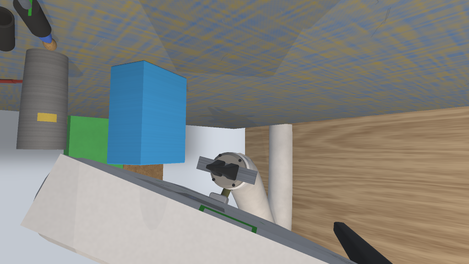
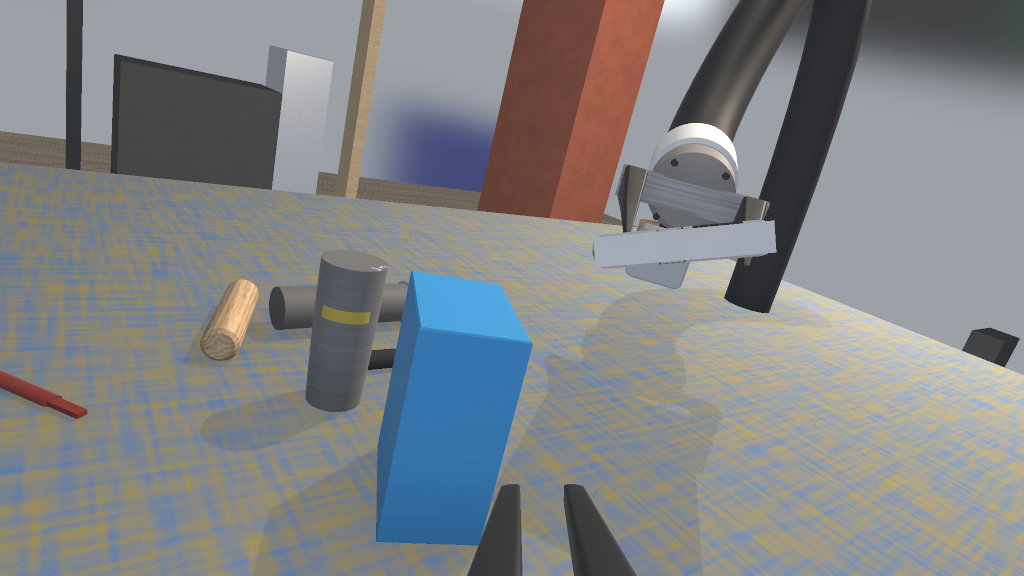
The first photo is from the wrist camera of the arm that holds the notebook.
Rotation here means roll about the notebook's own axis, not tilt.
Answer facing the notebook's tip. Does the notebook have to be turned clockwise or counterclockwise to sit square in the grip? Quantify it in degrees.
21° clockwise
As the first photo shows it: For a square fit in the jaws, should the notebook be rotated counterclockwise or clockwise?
Counterclockwise
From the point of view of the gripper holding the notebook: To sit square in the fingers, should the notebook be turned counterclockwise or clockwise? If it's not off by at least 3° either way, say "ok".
Counterclockwise
